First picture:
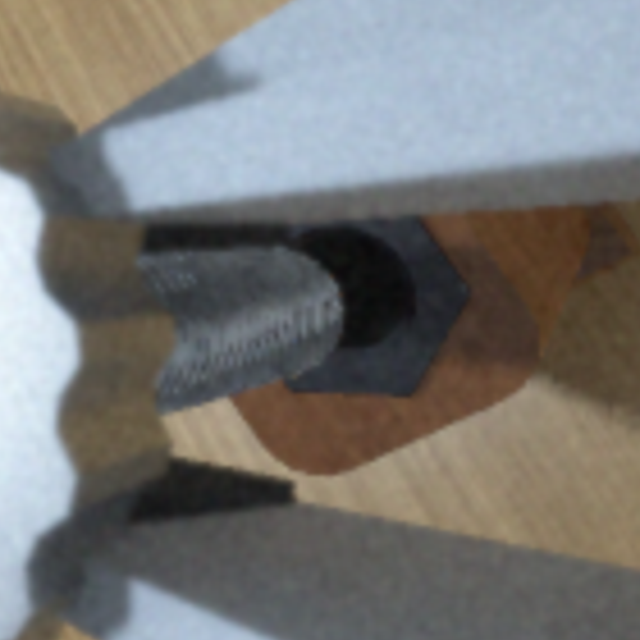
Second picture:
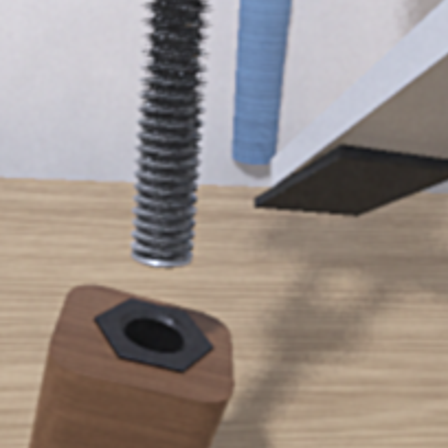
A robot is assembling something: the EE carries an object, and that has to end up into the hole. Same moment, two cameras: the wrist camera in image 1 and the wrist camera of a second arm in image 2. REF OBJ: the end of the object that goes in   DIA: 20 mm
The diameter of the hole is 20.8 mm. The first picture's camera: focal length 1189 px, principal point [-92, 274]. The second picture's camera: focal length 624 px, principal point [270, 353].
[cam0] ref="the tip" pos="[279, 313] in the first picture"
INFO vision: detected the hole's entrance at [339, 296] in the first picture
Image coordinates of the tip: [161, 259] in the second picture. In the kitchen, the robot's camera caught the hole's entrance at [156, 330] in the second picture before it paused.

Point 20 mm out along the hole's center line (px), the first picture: [305, 330]
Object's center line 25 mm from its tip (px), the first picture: [227, 320]
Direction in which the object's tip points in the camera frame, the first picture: [0.54, -0.01, 0.84]
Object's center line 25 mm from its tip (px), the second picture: [167, 178]
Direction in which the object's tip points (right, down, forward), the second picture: [-0.14, 0.89, 0.43]
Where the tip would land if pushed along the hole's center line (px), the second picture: [142, 326]
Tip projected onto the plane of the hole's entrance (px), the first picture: [326, 270]

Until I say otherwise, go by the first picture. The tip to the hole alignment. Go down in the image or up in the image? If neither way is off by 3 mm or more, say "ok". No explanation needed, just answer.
Down

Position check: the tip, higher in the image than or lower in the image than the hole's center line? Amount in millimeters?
4 mm higher

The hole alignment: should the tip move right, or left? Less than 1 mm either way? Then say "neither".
Right

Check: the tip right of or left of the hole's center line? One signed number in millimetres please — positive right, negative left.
-3

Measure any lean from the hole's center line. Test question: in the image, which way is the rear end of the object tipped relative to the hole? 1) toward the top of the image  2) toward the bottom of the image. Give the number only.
1
